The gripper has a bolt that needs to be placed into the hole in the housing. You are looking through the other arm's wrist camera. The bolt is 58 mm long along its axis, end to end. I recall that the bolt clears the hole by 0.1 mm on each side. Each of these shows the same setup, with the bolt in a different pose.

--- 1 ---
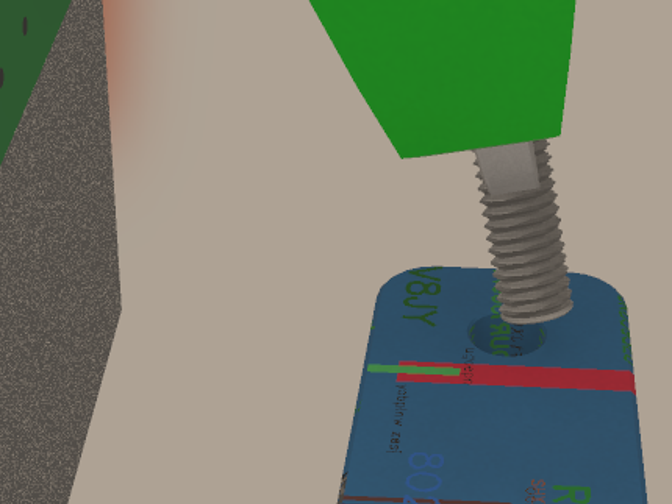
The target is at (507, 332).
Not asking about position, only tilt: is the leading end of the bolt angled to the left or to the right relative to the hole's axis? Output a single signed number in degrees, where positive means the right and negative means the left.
12
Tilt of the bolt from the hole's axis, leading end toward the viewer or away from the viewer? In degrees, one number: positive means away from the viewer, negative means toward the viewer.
-18
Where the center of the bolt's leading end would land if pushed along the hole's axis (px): (535, 339)
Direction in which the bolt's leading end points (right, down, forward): [0.17, 0.90, 0.41]

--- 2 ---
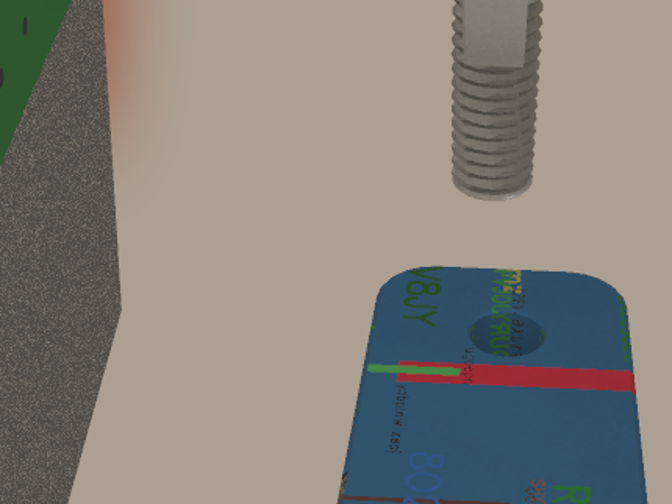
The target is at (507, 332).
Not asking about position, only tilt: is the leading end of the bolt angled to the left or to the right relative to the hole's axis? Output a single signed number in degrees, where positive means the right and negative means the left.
0
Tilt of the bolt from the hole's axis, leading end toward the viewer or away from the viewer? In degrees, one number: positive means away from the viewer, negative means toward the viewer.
1
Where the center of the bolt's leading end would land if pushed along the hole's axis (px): (487, 334)
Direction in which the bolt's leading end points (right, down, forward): [-0.04, 0.72, 0.69]

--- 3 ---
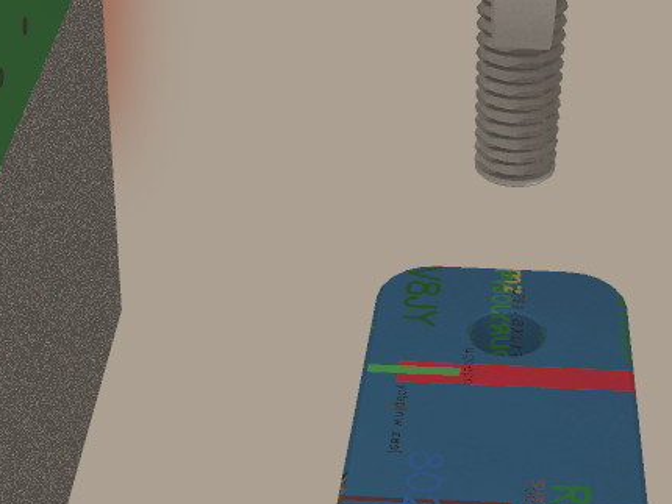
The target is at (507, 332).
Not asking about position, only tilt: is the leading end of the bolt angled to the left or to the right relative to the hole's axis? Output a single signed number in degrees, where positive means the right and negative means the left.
0
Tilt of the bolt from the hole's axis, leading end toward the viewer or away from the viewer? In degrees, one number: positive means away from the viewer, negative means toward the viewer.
0
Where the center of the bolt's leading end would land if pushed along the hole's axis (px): (507, 332)
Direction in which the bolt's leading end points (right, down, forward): [-0.04, 0.73, 0.68]

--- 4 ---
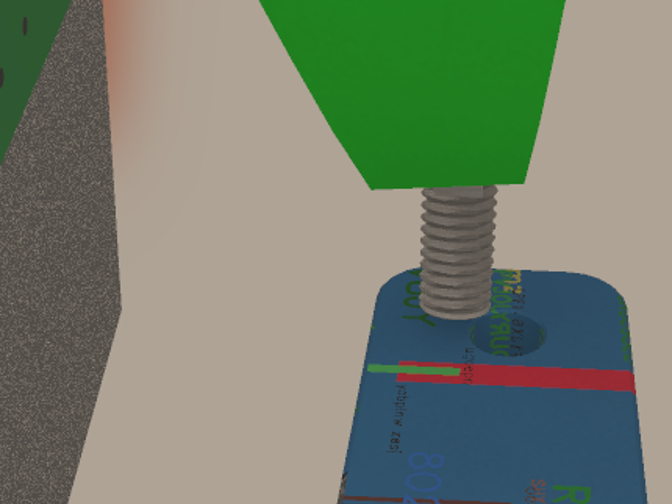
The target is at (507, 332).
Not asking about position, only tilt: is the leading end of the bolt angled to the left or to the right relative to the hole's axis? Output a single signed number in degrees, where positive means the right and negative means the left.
-1
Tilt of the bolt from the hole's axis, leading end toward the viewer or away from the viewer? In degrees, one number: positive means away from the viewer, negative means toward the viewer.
-13
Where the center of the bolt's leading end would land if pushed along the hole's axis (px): (454, 317)
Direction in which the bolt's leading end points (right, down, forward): [-0.06, 0.87, 0.49]

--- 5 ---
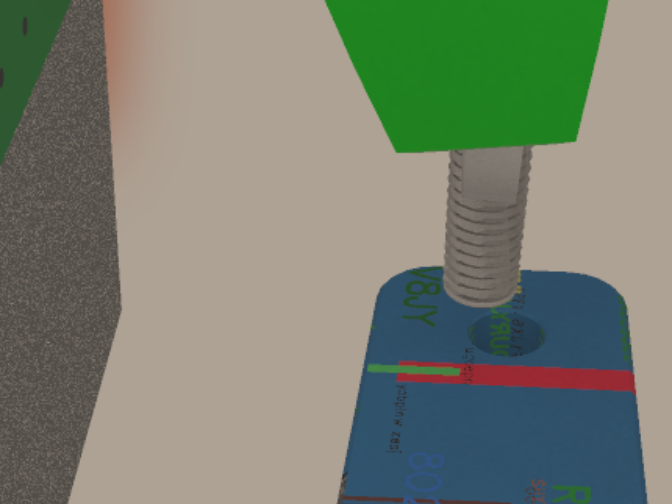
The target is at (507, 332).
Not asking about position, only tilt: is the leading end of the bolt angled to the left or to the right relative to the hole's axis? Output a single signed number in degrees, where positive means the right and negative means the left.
-3
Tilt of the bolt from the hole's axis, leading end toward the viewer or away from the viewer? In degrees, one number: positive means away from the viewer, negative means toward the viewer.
1
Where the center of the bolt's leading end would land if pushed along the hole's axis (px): (478, 331)
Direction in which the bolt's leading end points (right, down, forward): [-0.09, 0.72, 0.69]

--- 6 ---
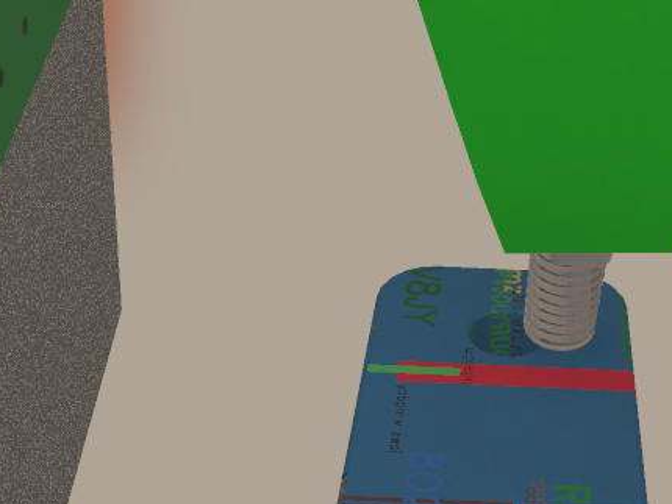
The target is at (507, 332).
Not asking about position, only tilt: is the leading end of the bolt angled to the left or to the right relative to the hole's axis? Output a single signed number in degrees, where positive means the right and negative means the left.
-2
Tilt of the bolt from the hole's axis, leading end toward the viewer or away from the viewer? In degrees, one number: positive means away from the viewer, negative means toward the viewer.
5
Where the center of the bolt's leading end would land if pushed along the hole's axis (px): (558, 332)
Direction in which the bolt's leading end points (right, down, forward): [-0.07, 0.66, 0.74]

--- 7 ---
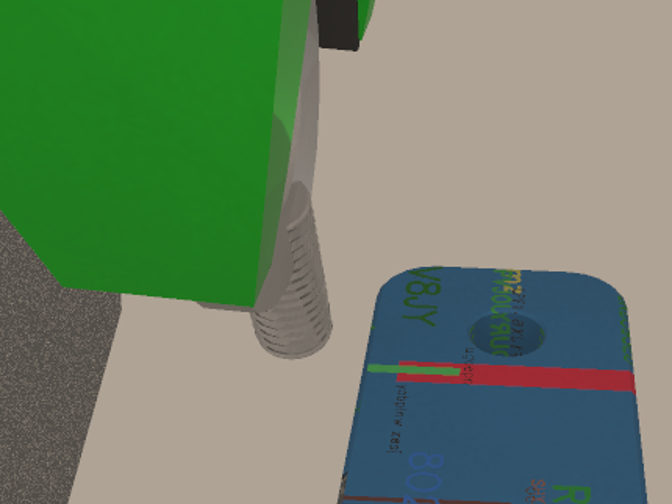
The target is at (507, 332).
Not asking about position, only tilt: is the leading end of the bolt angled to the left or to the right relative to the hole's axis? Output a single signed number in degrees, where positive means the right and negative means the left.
2
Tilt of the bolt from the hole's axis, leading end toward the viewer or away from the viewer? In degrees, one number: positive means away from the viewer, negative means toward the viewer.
16
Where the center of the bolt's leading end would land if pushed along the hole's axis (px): (296, 350)
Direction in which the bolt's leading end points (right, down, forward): [-0.03, 0.51, 0.86]

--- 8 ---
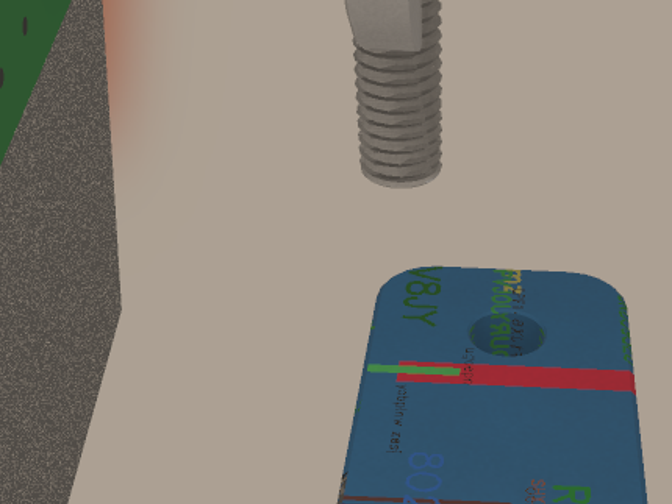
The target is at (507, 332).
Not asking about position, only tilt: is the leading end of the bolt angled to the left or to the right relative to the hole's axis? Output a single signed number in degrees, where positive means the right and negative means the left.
0
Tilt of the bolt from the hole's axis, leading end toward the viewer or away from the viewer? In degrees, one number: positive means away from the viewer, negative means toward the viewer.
0
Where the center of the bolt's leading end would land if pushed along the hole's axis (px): (405, 328)
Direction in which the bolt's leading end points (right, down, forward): [-0.04, 0.73, 0.68]
